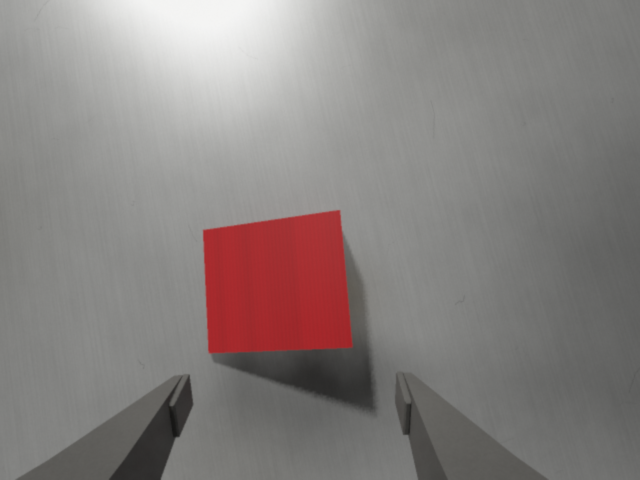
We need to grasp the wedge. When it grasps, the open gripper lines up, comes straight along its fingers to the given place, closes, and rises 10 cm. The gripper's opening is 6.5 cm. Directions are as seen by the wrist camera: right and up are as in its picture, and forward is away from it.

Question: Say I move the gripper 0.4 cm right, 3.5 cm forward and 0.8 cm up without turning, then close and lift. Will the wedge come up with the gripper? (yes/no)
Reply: no

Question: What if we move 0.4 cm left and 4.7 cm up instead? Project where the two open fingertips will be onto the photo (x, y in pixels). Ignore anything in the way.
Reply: (178, 241) and (381, 238)

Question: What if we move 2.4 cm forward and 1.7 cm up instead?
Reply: (211, 322) and (384, 320)

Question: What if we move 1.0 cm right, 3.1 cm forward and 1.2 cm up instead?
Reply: (241, 329) and (406, 327)

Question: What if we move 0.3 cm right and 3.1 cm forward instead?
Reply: (224, 360) and (389, 358)

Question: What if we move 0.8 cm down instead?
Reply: (192, 413) and (395, 410)

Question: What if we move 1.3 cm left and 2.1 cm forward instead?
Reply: (174, 368) and (349, 366)

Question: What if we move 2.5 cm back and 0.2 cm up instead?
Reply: (162, 417) and (412, 414)

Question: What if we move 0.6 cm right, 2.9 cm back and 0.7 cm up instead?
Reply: (179, 401) and (439, 398)
